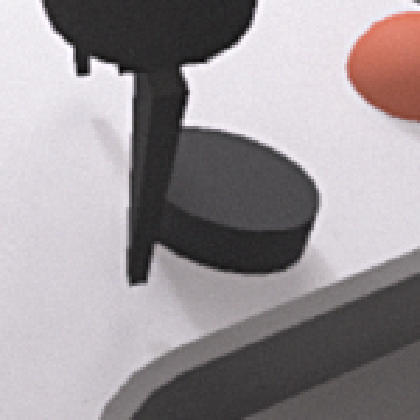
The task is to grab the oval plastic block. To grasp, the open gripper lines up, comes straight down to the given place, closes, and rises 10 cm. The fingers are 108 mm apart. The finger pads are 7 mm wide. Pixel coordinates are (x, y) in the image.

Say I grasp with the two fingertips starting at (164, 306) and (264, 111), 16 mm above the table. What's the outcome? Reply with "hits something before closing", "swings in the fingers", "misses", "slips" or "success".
success
